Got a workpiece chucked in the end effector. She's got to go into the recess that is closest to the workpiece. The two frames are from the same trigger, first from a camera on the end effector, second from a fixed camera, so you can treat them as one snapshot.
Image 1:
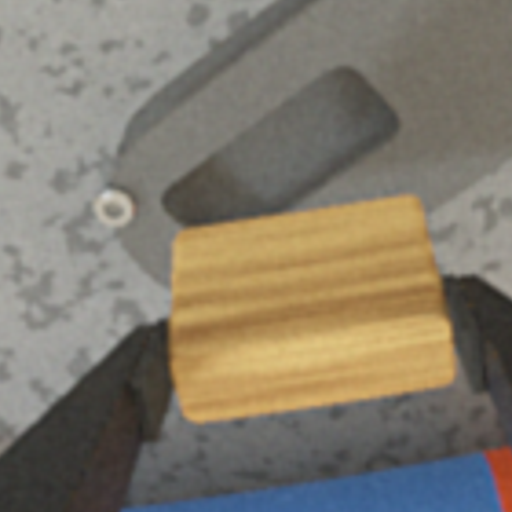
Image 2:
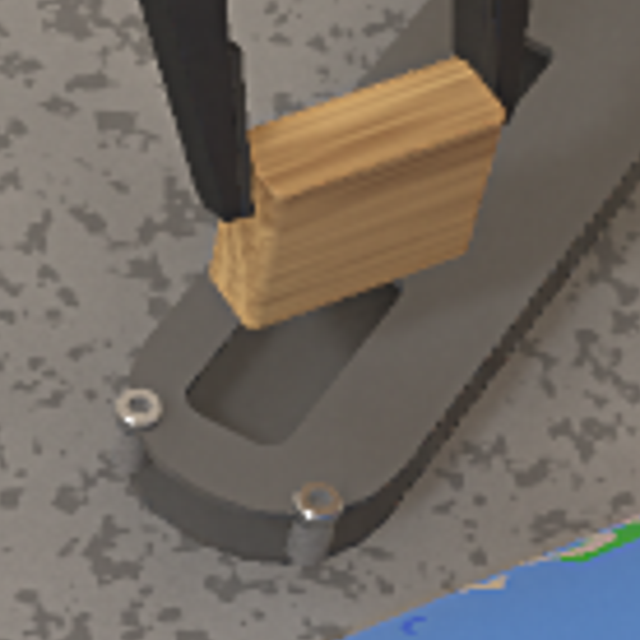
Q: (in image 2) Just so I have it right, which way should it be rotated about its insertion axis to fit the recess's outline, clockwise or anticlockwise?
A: Anticlockwise
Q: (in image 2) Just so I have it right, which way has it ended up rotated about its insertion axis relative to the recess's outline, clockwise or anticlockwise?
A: Clockwise
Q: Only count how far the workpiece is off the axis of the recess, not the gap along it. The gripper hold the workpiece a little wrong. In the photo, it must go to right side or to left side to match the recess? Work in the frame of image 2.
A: Left side
